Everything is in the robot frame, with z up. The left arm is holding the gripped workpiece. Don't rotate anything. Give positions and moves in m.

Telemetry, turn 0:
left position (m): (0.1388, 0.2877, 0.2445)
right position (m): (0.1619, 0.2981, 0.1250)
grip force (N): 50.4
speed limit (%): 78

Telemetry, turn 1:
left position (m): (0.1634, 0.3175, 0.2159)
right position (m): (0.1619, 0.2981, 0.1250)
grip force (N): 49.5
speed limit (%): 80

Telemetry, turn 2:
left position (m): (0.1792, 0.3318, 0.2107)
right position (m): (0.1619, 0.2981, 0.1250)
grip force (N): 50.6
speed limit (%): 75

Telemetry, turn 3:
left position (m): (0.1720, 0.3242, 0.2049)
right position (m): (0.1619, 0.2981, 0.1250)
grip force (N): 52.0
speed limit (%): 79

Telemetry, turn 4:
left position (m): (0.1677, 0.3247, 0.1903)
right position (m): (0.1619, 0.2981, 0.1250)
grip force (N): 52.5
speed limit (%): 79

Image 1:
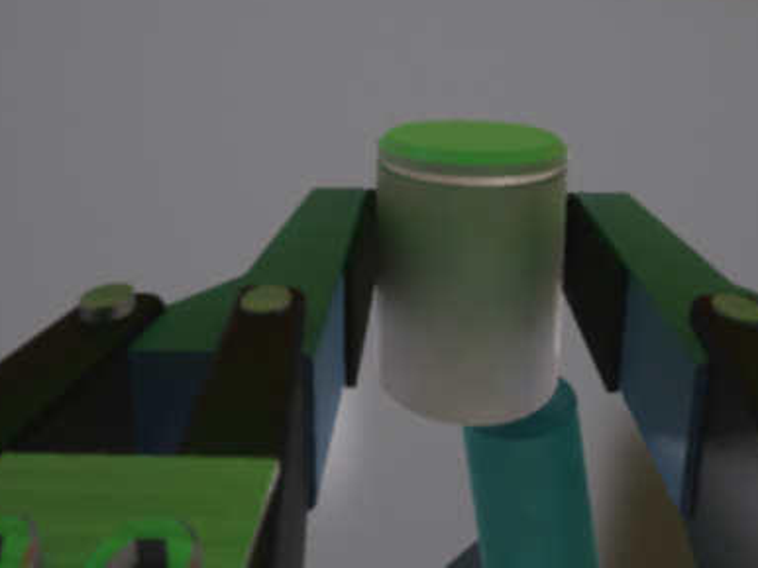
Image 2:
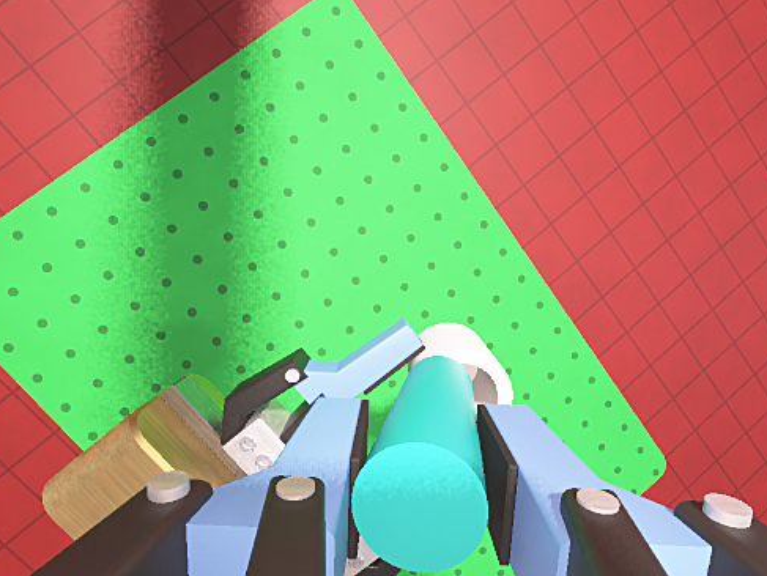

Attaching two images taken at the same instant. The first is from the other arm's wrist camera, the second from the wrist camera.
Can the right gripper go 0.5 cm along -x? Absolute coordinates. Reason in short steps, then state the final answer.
Now at (0.1619, 0.2981, 0.1250)
Move by (-0.0050, 0.0000, 0.0000)
x: 0.1619 - 0.0050 = 0.1569
y: 0.2981 + 0.0000 = 0.2981
z: 0.1250 + 0.0000 = 0.1250
Answer: (0.1569, 0.2981, 0.1250)
